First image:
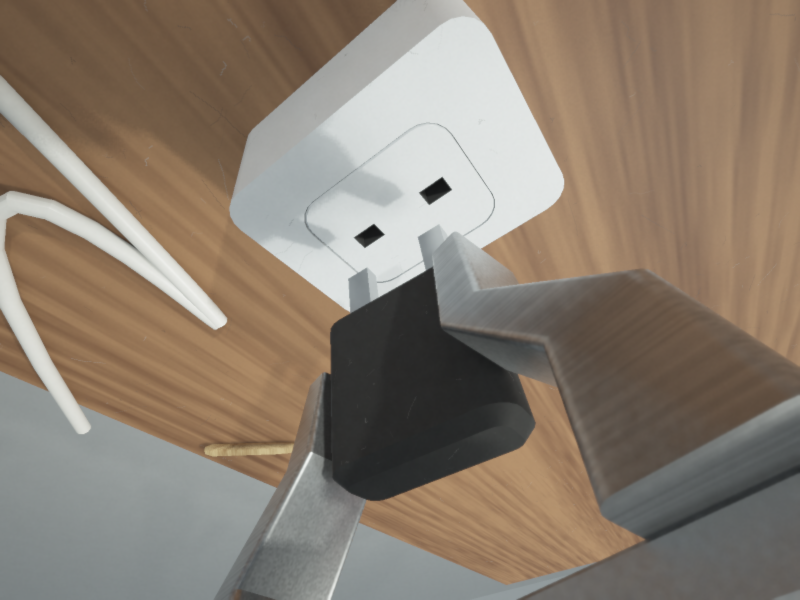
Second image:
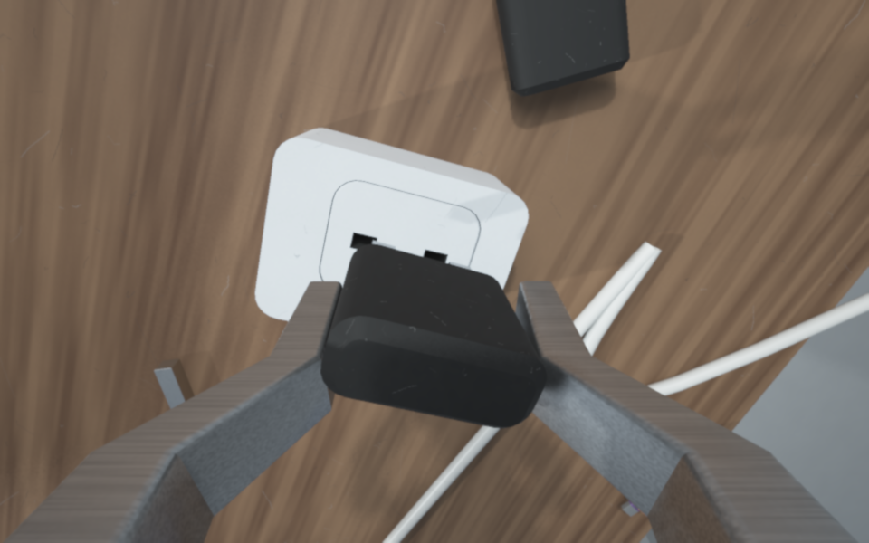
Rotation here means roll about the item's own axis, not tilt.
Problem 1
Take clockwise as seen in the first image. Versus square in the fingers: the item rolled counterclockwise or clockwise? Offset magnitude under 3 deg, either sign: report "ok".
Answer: Clockwise
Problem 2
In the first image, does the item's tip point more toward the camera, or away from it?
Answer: Away
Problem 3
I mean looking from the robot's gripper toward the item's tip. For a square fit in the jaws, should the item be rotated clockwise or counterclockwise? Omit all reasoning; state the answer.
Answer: Counterclockwise
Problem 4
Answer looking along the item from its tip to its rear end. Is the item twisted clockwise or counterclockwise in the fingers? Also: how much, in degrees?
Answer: 18 deg counterclockwise
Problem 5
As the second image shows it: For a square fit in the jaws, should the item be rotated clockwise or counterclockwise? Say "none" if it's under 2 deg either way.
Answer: Counterclockwise
